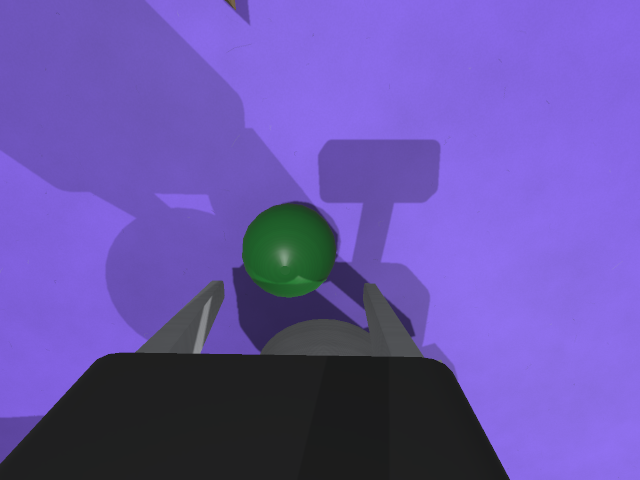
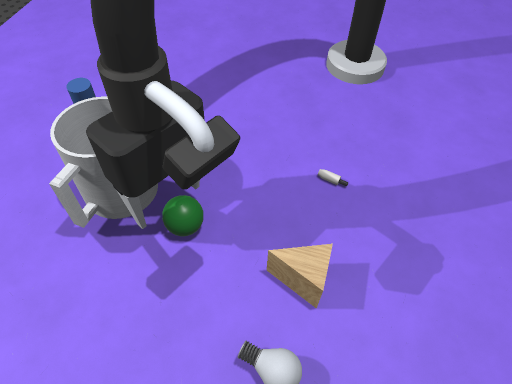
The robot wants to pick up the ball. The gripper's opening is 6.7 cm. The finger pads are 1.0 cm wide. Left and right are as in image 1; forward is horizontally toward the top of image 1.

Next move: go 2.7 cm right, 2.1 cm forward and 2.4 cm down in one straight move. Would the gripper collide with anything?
Yes.
